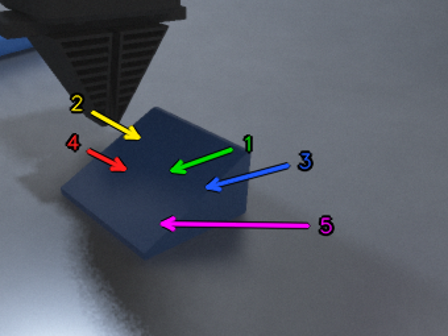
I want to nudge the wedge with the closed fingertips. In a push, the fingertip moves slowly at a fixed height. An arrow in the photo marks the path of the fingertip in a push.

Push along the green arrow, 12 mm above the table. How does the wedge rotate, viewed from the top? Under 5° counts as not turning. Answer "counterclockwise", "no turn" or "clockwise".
no turn
